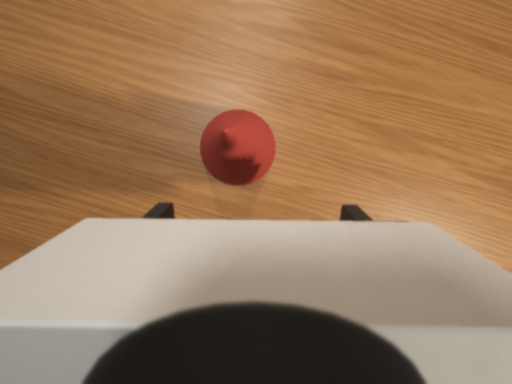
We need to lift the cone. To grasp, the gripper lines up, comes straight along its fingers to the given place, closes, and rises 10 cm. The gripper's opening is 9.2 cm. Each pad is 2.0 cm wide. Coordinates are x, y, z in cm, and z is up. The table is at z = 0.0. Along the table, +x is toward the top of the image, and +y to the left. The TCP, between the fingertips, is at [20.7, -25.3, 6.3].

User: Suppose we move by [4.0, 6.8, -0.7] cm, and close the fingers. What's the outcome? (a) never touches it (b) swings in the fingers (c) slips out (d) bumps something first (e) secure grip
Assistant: d

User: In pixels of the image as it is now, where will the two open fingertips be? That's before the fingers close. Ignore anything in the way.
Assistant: [61, 147] and [219, 149]

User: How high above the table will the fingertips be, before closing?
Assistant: 5.7 cm
